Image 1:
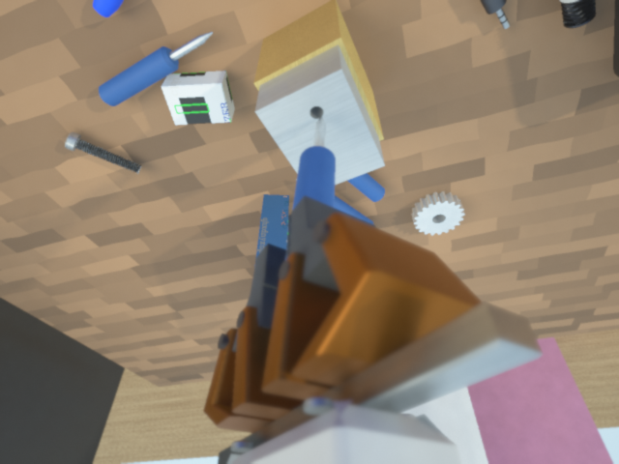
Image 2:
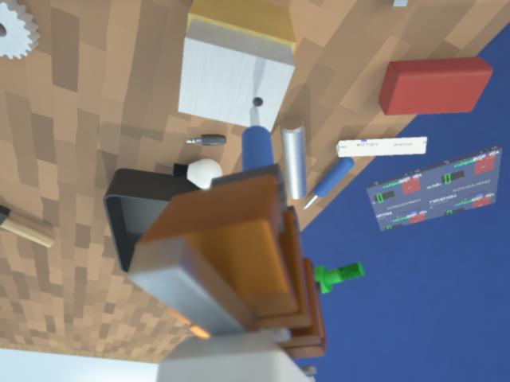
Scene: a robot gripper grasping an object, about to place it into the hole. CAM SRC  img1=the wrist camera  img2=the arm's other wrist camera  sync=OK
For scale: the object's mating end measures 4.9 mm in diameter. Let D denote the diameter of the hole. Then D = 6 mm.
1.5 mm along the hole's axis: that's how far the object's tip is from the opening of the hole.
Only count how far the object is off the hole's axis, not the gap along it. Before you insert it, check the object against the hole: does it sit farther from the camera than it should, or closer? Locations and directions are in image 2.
Farther
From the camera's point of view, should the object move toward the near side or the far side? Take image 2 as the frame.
Toward the near side.
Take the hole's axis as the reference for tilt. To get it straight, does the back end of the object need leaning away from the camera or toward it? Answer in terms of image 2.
Away from the camera
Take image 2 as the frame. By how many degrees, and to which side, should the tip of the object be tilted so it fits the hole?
2.4° to the right
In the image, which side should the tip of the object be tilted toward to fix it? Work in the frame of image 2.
Right
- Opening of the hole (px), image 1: (316, 112)
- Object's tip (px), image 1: (321, 116)
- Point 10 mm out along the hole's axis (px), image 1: (317, 125)
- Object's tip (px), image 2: (253, 104)
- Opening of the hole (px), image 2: (257, 101)
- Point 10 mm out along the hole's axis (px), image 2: (258, 112)
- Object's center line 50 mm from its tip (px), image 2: (258, 165)
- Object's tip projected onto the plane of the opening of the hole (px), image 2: (253, 103)
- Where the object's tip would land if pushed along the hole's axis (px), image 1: (321, 115)
